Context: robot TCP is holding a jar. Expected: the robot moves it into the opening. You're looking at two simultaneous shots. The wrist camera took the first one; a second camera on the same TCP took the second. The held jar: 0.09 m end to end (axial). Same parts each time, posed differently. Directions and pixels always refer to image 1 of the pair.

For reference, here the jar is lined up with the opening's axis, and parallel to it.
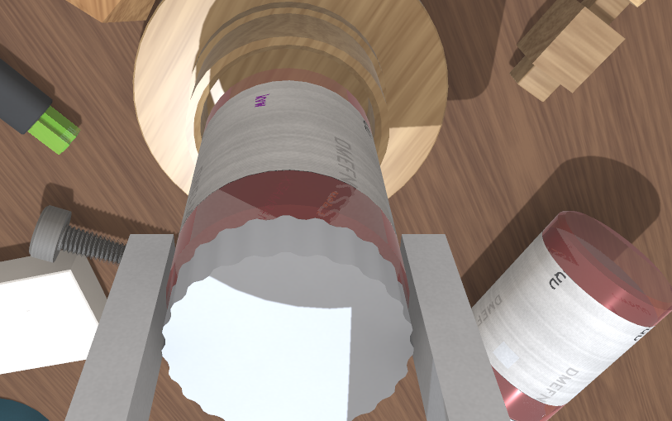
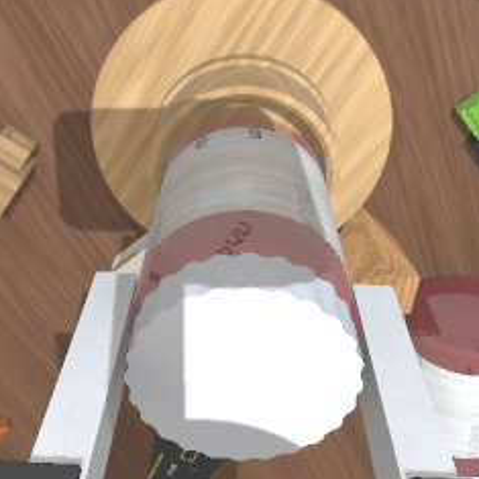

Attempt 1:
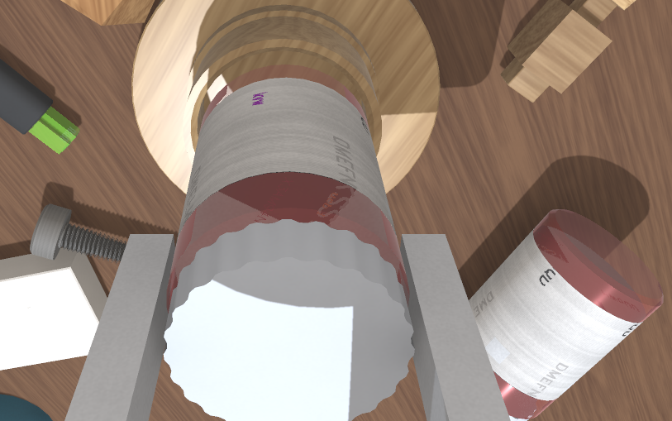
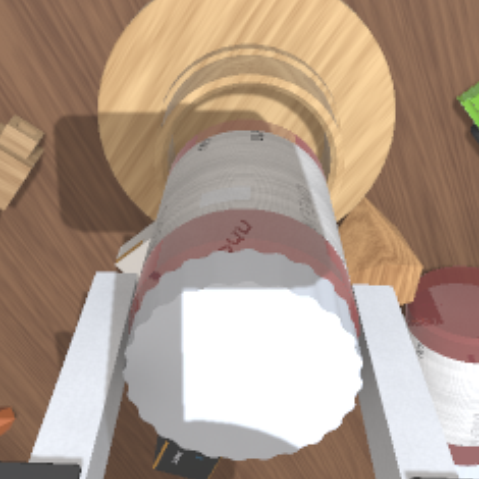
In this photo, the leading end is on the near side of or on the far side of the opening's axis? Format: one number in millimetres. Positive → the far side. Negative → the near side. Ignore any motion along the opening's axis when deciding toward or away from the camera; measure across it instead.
-4
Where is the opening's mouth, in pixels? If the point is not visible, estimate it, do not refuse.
(282,134)

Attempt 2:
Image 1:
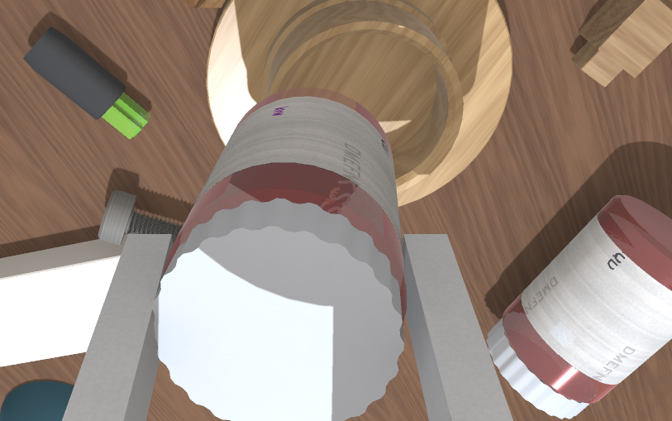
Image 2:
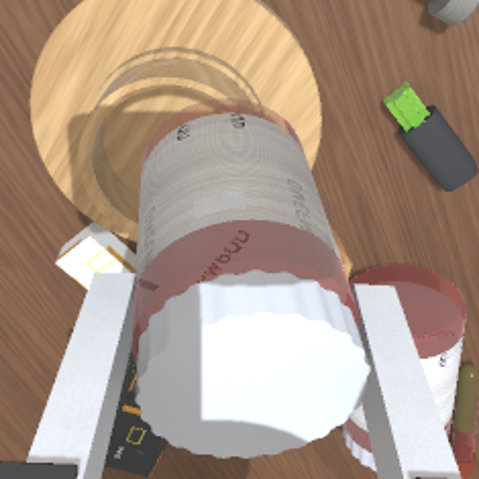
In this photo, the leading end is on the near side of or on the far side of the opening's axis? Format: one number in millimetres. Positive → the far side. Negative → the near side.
6
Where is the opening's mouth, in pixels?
(364,117)

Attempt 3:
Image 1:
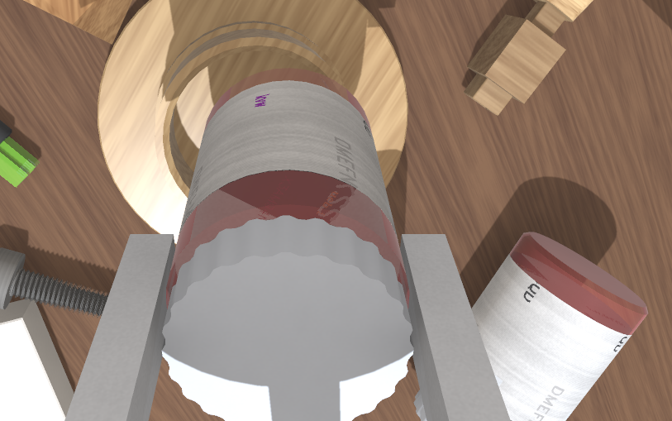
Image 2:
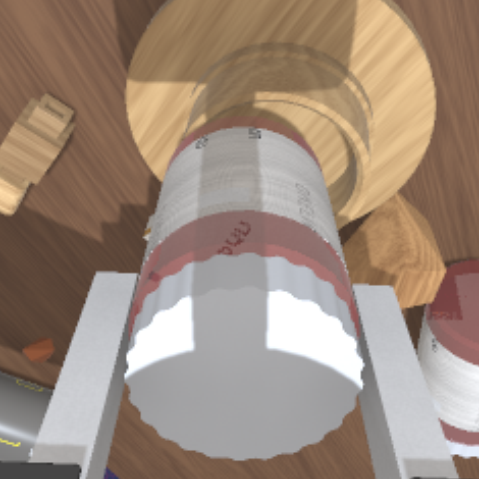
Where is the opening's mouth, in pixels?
(257,140)
